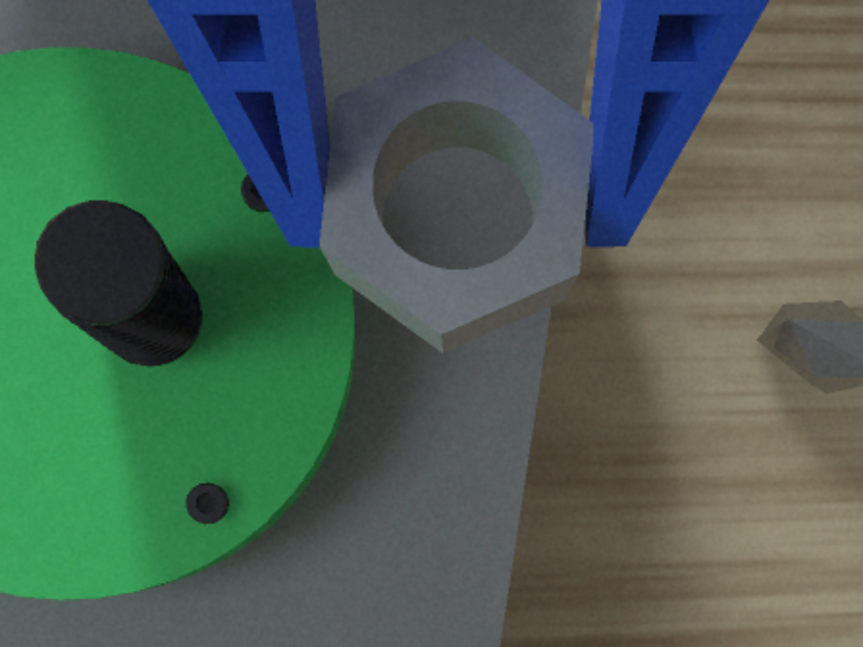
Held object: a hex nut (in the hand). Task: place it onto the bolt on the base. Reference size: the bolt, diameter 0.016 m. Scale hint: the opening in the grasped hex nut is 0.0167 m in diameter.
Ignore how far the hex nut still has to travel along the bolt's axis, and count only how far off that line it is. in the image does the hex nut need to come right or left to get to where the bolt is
left
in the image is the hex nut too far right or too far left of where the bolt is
too far right
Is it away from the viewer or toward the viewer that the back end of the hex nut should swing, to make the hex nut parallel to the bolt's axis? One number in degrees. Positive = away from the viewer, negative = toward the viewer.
0
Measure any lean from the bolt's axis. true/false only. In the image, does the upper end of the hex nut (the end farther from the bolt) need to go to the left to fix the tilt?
false
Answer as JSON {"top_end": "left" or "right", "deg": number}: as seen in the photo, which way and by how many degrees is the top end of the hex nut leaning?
{"top_end": "left", "deg": 6}
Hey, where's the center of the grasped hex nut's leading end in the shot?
[457, 221]
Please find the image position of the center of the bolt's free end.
[98, 260]
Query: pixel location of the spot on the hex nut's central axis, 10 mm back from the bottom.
[457, 195]
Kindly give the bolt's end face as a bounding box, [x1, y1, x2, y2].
[37, 202, 159, 319]
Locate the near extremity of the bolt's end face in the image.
[115, 317]
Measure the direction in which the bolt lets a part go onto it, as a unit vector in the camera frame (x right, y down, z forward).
[-0.09, 0.06, 0.99]
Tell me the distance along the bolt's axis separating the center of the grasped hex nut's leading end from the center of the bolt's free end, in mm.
15.3 mm
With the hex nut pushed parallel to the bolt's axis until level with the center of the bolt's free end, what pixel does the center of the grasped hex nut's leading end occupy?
[446, 258]
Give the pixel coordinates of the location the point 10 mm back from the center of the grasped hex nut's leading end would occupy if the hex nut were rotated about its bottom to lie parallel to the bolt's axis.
[466, 192]
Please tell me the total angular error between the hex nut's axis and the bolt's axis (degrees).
6 degrees
